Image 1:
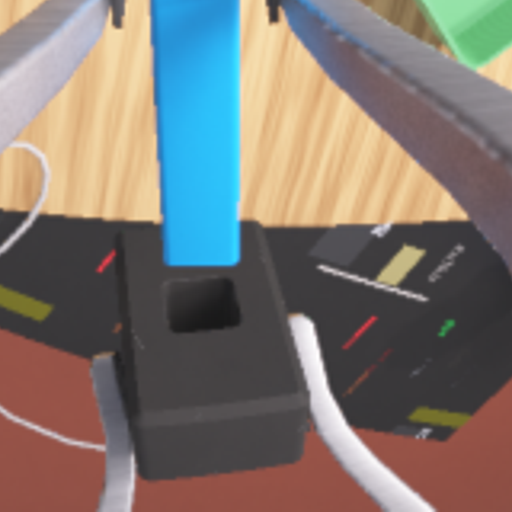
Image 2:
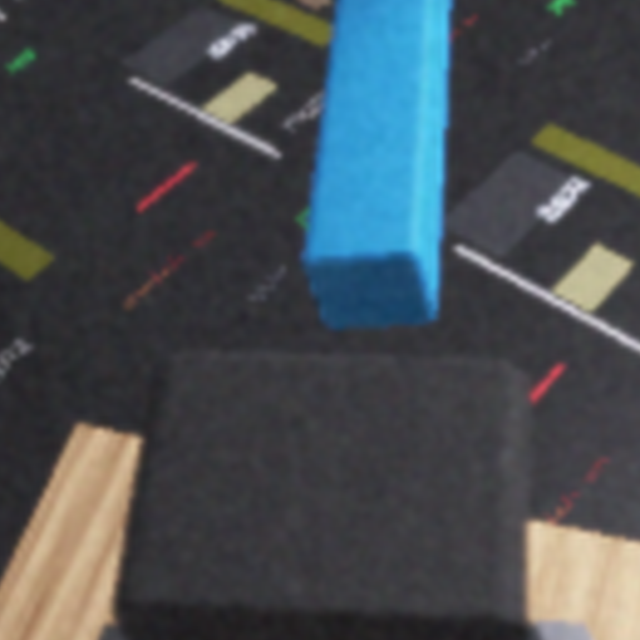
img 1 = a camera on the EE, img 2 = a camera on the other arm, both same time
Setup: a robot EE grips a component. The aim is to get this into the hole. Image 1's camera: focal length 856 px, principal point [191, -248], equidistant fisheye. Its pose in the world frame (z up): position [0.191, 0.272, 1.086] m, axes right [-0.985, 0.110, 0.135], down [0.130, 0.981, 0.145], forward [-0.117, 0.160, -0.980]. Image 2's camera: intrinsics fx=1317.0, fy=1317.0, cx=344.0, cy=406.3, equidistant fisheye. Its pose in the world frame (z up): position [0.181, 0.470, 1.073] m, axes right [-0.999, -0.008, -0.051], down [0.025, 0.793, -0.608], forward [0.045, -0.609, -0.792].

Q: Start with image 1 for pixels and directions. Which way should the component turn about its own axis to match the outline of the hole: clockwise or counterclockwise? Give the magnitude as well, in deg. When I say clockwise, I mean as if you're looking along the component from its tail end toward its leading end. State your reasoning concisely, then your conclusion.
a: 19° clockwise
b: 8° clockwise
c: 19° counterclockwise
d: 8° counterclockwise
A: Across its leading end, its midline runs from [168, 242] to [234, 241]
Matched to the hole, that would run from [168, 245] to [233, 238]
So it's rolled about 8° clockwise
=> d

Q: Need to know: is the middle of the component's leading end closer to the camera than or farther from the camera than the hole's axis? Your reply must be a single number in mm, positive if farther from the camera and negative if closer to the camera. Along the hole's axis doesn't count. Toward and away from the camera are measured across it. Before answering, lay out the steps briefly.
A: Image 1: leading end at [201, 241], hole at [200, 303]
Image 2: leading end at [369, 295], hole at [357, 495]
Let g be the gap along the axis, d the offset away from image 1's camera, and s the offset to the right in image 1
s ≈ 0.4 mm
In image 1 it looks 11.2 mm out along the axis: 0.63 g + 0.77 d = 11.2
In image 2 it looks 21.2 mm out along the axis: 0.88 g - 0.46 d + 0.1 s = 21.2
Solving: g = 22.2 mm, d = -3.6 mm
=> -3.6
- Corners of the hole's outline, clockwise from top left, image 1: [161, 282], [230, 275], [241, 325], [169, 333]
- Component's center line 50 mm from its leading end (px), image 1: [195, 1]
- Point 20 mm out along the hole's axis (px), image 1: [198, 235]
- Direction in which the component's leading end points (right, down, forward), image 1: [0.02, 0.97, 0.24]
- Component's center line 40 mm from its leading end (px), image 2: [391, 41]
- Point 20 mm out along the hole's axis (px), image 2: [370, 331]
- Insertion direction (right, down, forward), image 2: [-0.08, 0.84, -0.53]
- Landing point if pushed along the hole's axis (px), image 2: [354, 477]
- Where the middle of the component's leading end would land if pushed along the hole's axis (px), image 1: [203, 317]
